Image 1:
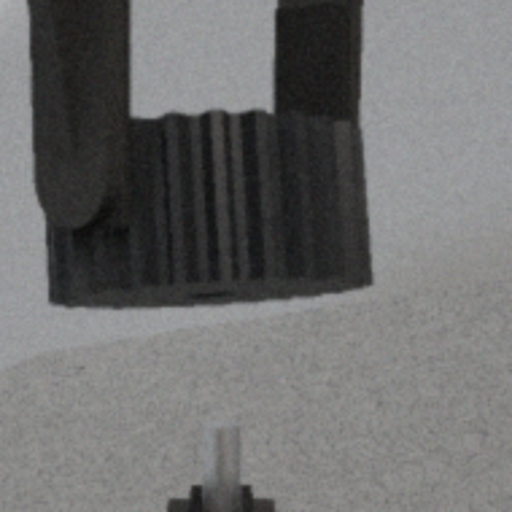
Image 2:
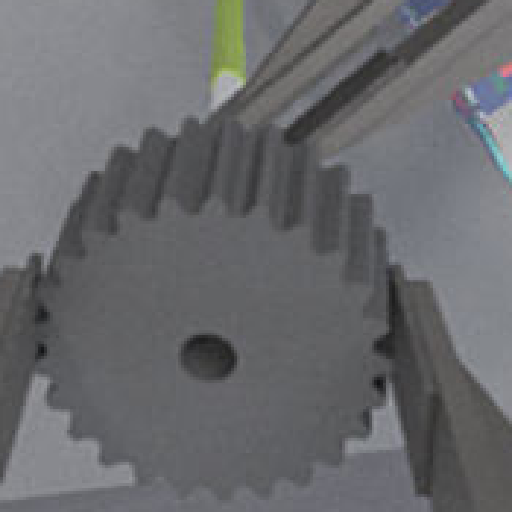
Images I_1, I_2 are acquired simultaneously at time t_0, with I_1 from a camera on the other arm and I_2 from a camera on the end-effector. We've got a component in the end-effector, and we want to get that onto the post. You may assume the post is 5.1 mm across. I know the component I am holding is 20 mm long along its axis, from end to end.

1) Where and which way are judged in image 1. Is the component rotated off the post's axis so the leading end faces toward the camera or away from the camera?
toward
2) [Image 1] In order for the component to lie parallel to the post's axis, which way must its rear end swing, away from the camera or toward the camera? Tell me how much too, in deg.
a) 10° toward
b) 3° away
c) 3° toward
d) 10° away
a
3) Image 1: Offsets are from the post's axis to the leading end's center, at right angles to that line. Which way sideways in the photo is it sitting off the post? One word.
left
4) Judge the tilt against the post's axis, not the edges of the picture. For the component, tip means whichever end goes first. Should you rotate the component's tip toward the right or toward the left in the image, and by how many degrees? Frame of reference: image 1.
Toward the left, 3°
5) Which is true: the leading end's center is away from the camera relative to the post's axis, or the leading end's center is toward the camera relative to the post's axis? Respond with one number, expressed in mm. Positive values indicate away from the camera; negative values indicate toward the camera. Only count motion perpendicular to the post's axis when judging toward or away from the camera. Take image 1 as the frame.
0.7
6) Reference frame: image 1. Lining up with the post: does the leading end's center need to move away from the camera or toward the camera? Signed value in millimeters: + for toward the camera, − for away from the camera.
0.7
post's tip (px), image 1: (221, 424)
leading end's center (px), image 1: (212, 295)
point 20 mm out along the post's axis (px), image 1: (220, 270)
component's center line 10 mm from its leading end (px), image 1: (207, 218)
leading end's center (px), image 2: (225, 262)
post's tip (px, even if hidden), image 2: (225, 203)
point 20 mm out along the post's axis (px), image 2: (224, 263)
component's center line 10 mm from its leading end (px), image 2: (217, 308)
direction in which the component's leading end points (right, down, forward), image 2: [0.10, -0.39, 0.92]
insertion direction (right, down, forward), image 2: [0.01, -0.25, 0.97]
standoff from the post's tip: 16.7 mm
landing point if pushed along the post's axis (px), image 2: (226, 212)
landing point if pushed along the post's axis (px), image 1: (212, 423)
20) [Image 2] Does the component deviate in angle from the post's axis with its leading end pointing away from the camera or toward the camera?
toward
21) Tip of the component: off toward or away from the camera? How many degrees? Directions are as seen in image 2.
Toward, 9°
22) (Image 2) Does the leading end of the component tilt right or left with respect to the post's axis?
right
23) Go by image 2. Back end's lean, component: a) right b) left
b
